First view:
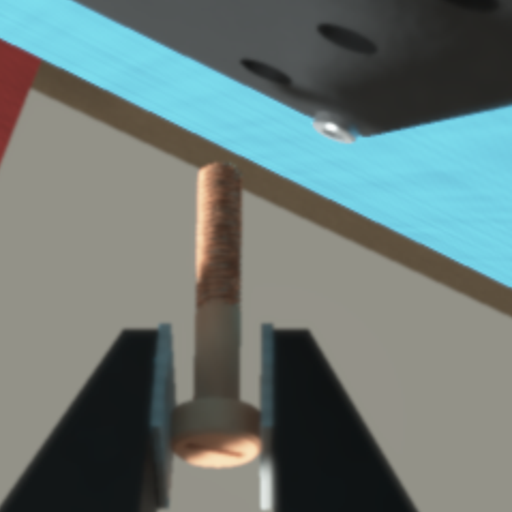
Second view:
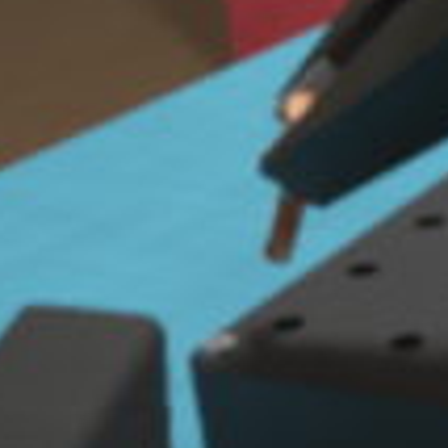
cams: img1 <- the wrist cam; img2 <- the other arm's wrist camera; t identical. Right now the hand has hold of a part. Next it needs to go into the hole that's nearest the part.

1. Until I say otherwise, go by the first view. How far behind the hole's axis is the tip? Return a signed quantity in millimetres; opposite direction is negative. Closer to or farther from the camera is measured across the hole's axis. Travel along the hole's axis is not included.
0.2
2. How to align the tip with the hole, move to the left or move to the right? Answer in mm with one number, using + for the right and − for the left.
0.6
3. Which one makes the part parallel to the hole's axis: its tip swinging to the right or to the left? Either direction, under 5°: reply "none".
right
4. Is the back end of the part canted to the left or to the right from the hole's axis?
right
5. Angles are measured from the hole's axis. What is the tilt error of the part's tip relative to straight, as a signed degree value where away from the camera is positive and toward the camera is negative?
+27°
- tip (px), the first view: (220, 174)
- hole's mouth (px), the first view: (266, 71)
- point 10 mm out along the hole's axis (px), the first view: (233, 154)
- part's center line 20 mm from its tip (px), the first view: (217, 331)
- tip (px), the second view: (277, 254)
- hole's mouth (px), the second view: (287, 324)
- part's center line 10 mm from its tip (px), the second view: (288, 214)
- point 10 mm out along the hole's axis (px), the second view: (279, 270)
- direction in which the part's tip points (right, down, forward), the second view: [-0.31, 0.68, 0.66]
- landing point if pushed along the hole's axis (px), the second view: (287, 322)
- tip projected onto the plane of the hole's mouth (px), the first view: (261, 70)
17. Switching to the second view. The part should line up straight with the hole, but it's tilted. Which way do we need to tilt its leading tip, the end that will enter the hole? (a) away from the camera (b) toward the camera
b
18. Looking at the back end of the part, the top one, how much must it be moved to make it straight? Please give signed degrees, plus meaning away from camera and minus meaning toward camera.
+27°
